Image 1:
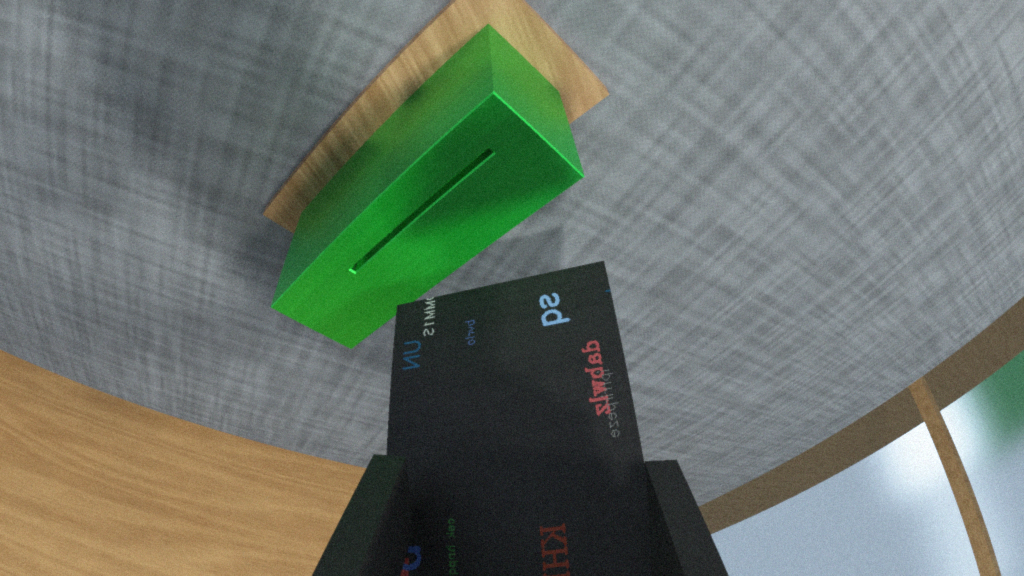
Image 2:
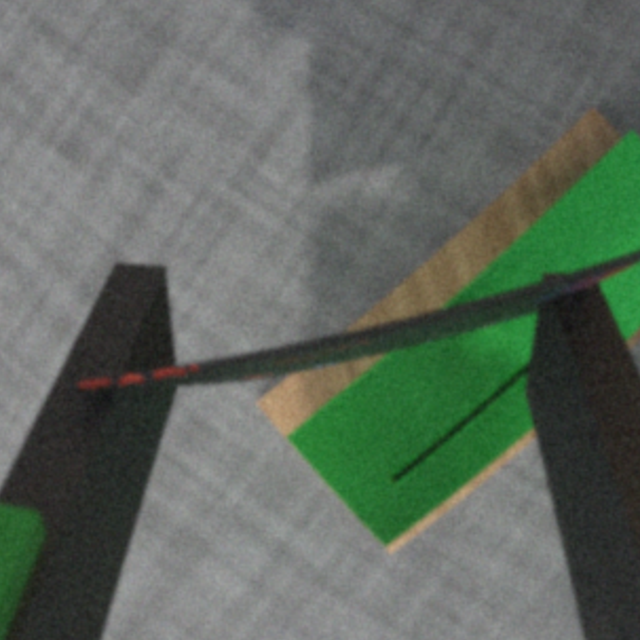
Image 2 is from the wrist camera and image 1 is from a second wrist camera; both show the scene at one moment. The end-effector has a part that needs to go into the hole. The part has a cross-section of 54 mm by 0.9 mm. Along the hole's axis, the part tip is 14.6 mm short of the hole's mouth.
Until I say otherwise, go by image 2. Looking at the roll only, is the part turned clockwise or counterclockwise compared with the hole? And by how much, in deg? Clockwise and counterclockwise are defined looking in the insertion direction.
27 degrees clockwise
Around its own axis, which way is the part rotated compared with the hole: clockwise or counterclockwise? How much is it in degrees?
27 degrees clockwise
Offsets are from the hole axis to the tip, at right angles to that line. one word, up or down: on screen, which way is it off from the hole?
up
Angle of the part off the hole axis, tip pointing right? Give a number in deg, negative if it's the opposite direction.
0
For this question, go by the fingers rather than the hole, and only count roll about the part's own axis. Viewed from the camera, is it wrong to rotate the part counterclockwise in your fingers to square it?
Yes
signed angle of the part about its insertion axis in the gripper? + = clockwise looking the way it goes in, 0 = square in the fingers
-14°
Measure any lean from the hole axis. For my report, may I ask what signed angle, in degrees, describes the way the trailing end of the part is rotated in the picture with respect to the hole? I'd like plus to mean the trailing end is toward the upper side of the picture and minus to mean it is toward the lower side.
+4°
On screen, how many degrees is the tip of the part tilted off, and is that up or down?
4°, down
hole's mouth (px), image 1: [413, 216]
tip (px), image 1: [496, 284]
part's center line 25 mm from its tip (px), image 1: [501, 373]
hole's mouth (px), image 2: [495, 396]
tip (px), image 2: [394, 348]
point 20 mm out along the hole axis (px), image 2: [503, 409]
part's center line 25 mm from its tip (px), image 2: [388, 346]
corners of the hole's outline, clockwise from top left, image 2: [392, 476], [588, 305], [593, 311], [397, 482]
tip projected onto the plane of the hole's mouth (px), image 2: [397, 344]
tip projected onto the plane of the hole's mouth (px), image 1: [494, 244]
